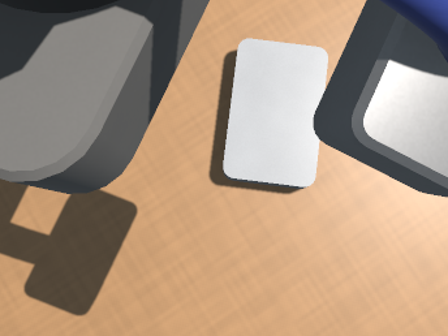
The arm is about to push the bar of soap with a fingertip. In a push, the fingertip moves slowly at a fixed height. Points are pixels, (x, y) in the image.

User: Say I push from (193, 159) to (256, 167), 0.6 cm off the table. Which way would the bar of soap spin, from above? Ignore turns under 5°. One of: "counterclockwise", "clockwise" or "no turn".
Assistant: counterclockwise
